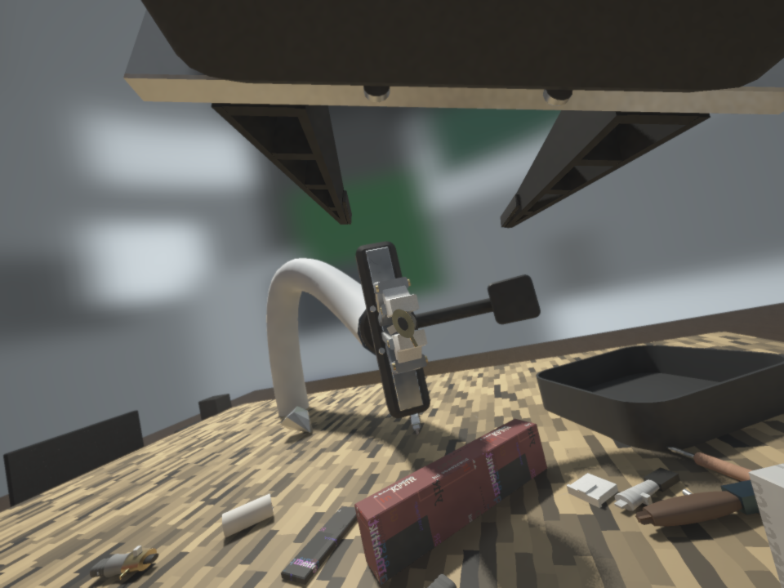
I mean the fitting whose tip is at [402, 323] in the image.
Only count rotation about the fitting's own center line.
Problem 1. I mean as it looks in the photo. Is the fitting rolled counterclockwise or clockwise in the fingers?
counterclockwise

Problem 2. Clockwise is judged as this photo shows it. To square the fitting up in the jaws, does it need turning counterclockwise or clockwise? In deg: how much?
clockwise, 16.2°

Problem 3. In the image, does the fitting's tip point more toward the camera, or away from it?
toward
